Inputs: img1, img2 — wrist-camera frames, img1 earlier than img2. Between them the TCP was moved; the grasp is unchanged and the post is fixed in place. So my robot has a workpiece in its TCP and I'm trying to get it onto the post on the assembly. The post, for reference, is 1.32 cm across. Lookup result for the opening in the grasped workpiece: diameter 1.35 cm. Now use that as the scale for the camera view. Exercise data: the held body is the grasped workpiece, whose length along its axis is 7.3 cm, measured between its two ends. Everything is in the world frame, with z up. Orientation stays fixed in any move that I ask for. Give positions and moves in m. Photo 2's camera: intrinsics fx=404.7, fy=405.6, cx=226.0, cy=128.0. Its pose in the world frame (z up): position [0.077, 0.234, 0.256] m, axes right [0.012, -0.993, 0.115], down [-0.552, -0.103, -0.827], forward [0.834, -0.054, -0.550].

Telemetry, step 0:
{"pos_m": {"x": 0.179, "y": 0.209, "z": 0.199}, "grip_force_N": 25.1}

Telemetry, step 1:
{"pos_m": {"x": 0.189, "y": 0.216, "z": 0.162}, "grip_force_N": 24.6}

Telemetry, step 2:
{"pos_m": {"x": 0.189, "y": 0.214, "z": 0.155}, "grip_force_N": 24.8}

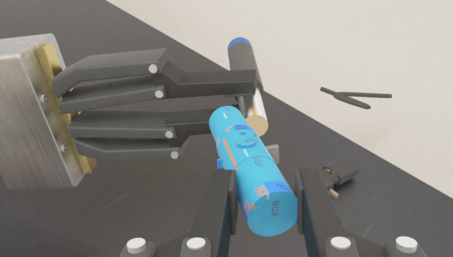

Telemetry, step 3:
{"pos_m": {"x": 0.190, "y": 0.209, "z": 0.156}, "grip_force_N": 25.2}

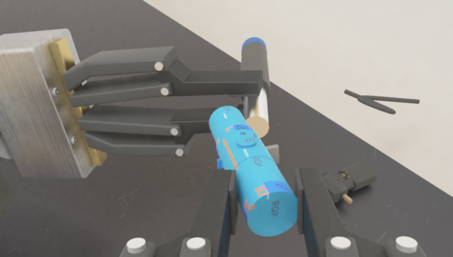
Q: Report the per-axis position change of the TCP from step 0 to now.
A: {"x": 0.011, "y": 0.000, "z": -0.043}
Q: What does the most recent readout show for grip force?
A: 25.2 N
